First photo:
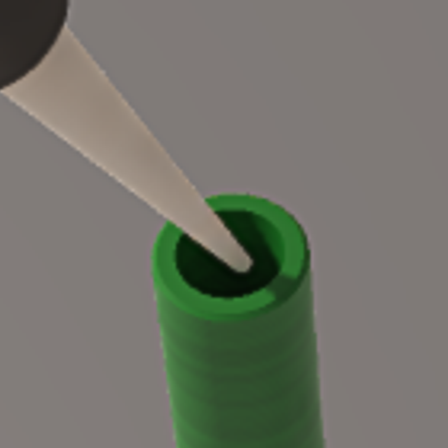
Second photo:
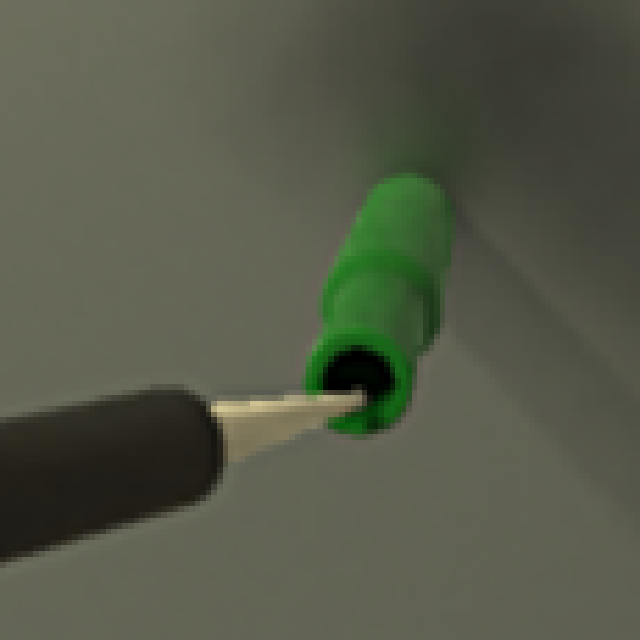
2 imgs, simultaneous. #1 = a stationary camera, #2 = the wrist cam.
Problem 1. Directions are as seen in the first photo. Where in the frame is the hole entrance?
(230, 253)

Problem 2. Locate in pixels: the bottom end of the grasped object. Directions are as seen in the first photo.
(242, 264)

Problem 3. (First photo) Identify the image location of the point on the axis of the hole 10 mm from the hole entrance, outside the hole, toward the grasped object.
(220, 167)

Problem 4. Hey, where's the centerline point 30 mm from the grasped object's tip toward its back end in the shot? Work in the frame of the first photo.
(40, 65)

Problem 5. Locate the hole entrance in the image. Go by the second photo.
(358, 383)

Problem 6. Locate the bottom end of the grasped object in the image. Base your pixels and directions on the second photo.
(360, 399)

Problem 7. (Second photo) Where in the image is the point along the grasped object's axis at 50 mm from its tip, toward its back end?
(81, 470)

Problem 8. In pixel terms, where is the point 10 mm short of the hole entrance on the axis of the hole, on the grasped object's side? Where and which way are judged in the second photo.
(351, 405)

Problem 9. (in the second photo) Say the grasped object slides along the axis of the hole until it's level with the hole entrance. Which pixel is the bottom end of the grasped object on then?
(360, 398)

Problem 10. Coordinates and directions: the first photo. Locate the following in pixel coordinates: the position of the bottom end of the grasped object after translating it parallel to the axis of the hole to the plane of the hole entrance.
(243, 267)

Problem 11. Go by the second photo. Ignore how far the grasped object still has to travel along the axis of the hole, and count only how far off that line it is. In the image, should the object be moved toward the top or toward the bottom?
Top

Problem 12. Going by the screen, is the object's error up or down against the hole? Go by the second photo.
The error is down on the screen.

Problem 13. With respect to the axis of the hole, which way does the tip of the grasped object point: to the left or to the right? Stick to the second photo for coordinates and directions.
right

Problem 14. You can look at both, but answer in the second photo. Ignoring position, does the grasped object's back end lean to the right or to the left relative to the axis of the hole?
left

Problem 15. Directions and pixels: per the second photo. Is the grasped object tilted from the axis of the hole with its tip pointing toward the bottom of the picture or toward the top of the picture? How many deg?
down, 3°

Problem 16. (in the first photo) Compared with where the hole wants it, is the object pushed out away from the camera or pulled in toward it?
Pulled in
